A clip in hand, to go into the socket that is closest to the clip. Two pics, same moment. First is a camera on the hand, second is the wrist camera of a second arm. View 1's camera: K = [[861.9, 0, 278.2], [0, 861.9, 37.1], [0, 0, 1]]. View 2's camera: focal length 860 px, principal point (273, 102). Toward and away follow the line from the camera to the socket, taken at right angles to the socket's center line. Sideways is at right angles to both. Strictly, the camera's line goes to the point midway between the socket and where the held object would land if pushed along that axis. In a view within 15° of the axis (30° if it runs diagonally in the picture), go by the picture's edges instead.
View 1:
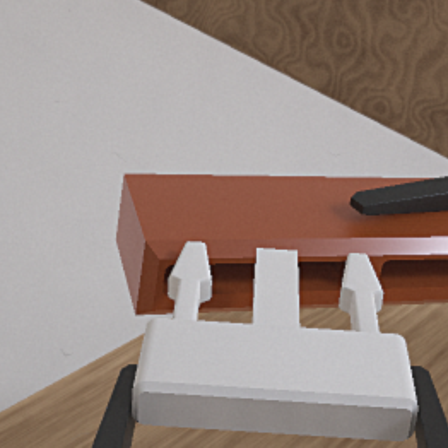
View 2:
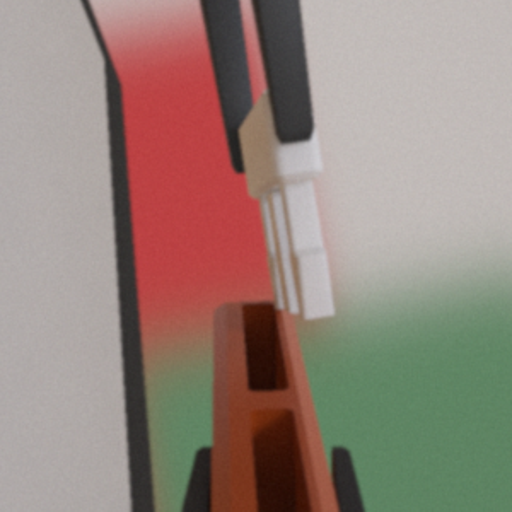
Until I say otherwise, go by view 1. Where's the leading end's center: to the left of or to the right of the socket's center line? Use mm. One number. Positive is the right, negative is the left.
3.7

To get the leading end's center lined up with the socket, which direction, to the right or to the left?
Left

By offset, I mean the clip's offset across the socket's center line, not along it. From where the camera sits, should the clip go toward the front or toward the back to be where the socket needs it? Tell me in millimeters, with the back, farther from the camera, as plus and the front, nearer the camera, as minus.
+5.9 mm

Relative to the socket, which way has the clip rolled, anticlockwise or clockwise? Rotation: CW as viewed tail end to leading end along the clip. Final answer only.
Anticlockwise

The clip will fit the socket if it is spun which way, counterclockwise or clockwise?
clockwise

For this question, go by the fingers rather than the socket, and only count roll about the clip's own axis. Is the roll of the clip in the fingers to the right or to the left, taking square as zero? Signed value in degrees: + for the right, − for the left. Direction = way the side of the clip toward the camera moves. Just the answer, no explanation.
4
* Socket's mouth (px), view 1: (262, 277)
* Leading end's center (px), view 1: (275, 259)
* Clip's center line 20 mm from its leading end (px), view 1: (275, 335)
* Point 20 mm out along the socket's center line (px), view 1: (296, 342)
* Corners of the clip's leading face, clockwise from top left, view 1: (185, 241), (368, 254), (364, 277), (184, 264)
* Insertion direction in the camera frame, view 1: [-0.30, -0.29, 0.91]
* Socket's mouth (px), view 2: (262, 341)
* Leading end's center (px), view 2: (302, 311)
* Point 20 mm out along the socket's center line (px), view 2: (260, 230)
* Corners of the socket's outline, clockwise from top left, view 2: (241, 303), (274, 302), (290, 390), (248, 392)
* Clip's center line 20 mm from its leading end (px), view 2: (283, 197)
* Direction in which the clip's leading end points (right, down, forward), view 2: [0.16, 0.98, -0.16]
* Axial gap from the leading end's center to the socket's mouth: 5.2 mm
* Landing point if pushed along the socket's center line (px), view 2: (302, 339)
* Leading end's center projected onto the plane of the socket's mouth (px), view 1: (267, 244)

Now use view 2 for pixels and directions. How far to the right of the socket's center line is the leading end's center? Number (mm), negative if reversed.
6.9

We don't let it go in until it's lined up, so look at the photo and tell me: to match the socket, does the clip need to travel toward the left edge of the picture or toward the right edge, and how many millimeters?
Toward the left edge, 6.9 mm
